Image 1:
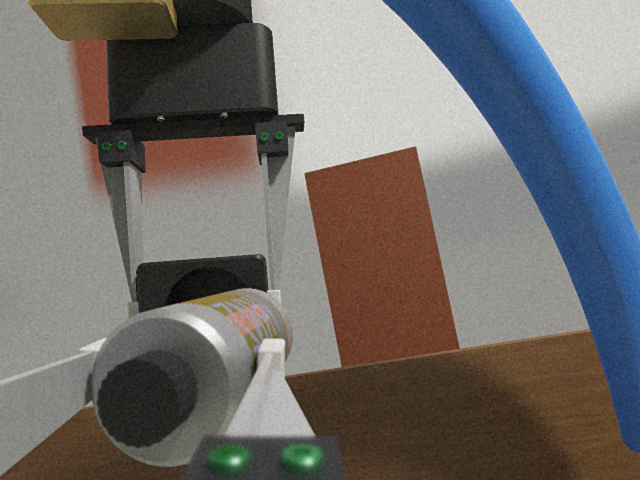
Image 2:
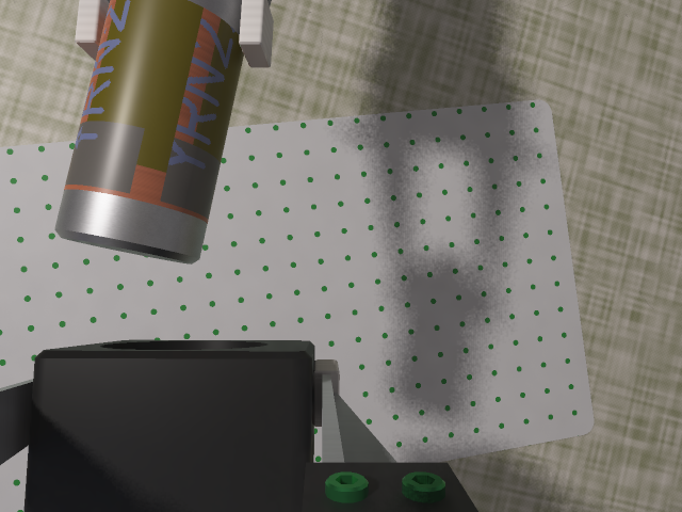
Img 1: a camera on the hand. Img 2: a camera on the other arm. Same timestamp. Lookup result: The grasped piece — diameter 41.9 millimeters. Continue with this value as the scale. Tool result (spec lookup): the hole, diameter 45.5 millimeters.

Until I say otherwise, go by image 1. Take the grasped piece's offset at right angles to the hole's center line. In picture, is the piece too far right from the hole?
Yes

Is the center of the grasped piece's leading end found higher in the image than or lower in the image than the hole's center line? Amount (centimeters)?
lower, 0.69 cm
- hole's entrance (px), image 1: x=209, y=311
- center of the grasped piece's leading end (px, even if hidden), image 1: x=248, y=334
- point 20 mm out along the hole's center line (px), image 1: x=202, y=317
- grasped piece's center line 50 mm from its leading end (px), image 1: x=211, y=357
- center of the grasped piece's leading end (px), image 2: x=129, y=251
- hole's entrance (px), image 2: x=187, y=344
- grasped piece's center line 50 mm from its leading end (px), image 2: x=164, y=97
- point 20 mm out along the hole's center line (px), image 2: x=190, y=274
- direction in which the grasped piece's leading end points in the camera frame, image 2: [-0.19, 0.98, -0.09]
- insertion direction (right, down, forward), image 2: [0.00, 0.99, -0.11]
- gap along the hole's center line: 2.76 cm
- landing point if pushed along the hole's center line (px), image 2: x=124, y=342
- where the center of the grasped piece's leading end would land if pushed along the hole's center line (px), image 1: x=252, y=324

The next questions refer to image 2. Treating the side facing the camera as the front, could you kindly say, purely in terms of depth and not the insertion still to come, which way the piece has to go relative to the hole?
Toward the front

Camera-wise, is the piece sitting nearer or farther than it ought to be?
farther
